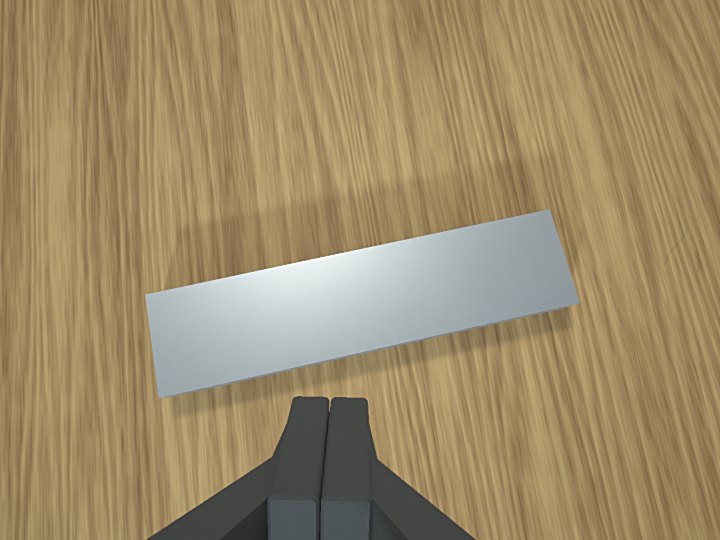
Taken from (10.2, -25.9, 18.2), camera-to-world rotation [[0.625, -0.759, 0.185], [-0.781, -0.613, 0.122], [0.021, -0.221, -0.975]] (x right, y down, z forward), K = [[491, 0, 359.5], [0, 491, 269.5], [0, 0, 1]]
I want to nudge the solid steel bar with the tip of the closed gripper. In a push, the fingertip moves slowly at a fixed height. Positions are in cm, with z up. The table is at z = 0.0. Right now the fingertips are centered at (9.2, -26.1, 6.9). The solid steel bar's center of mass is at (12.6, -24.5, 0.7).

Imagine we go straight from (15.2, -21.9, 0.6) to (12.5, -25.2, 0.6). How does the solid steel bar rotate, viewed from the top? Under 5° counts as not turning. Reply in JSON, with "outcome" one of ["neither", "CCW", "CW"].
{"outcome": "CW"}
